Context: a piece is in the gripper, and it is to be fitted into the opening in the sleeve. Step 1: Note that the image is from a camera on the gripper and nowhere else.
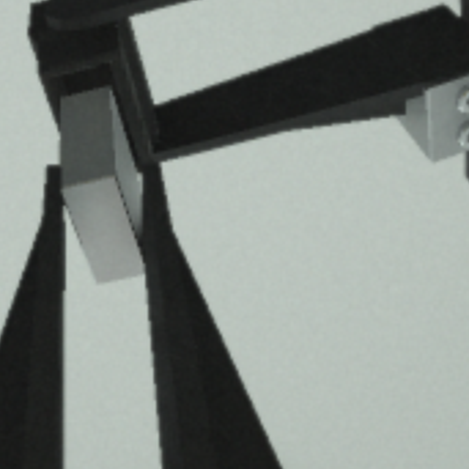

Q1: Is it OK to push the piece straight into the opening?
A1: Yes. It's lined up and straight, so slide it straight in.
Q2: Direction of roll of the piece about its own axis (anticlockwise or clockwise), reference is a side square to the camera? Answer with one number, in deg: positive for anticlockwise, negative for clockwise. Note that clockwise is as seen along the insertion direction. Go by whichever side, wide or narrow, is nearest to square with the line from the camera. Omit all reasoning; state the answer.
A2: 13
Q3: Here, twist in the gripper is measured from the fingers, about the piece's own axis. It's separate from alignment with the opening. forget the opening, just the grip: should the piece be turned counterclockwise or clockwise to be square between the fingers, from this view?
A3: clockwise
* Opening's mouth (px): [98, 123]
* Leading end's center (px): [101, 139]
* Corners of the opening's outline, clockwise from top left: [53, 79], [109, 65], [139, 165], [87, 177]
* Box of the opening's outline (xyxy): [53, 65, 139, 177]
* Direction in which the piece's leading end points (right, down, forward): [-0.03, -0.50, 0.87]
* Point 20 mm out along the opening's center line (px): [102, 203]
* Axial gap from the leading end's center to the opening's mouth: 0.4 cm
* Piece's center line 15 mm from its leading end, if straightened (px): [104, 200]
